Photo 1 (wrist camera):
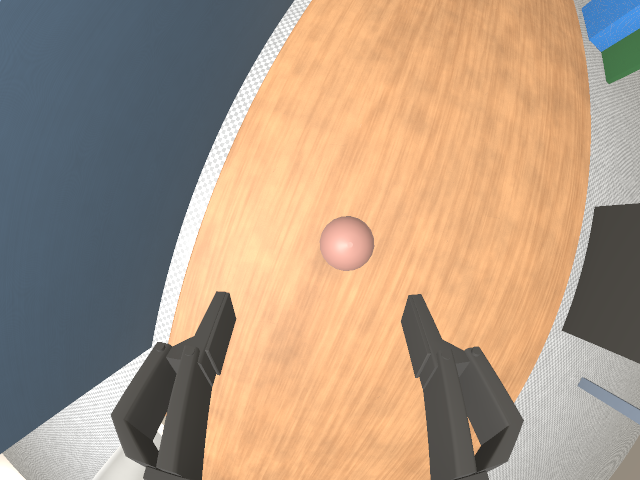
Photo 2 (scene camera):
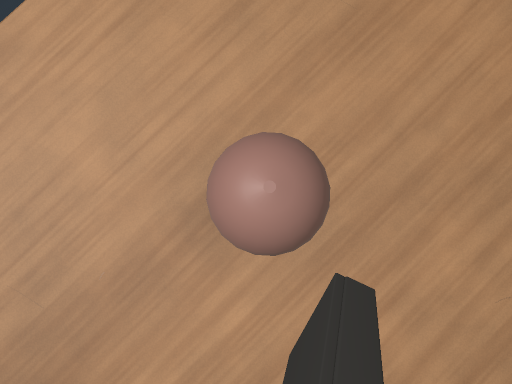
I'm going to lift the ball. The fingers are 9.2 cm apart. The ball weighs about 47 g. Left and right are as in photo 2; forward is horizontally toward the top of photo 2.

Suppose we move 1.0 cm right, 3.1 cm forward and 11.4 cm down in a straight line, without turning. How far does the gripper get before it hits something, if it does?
About 10.8 cm
